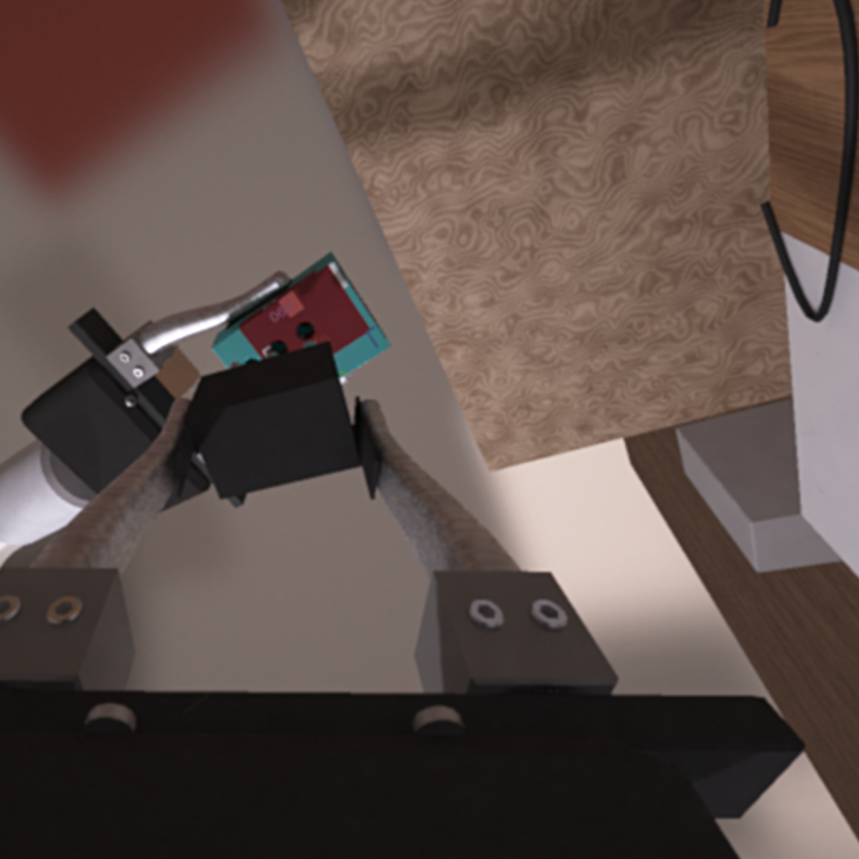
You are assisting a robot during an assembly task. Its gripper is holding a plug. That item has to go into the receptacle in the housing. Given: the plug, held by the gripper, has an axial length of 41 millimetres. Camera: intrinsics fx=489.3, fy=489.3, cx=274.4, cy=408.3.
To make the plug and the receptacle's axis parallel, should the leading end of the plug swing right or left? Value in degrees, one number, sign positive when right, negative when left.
0
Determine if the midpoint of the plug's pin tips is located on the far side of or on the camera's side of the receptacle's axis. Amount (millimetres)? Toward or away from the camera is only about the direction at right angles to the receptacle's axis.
Camera's side, 6.0 mm
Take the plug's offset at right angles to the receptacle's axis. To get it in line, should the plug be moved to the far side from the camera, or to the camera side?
To the far side from the camera, 6.0 mm.
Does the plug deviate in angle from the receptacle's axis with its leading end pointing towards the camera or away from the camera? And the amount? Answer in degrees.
0 deg
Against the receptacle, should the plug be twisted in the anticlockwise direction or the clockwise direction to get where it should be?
anticlockwise
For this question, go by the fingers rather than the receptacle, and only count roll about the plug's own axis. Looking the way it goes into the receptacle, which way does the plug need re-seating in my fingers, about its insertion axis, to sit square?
Clockwise
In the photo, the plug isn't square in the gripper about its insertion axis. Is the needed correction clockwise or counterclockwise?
Clockwise
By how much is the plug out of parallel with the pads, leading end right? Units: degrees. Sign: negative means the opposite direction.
1
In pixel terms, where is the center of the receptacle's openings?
(288, 361)
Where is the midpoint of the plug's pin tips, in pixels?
(278, 375)
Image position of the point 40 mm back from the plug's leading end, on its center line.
(275, 439)
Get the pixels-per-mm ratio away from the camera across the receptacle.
2.5
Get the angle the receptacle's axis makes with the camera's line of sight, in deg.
21 deg
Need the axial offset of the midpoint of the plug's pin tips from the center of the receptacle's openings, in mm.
28.1 mm
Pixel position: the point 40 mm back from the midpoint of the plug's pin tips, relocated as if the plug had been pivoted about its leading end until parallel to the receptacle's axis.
(275, 439)
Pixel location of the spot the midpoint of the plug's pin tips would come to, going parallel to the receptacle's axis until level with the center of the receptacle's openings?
(280, 346)
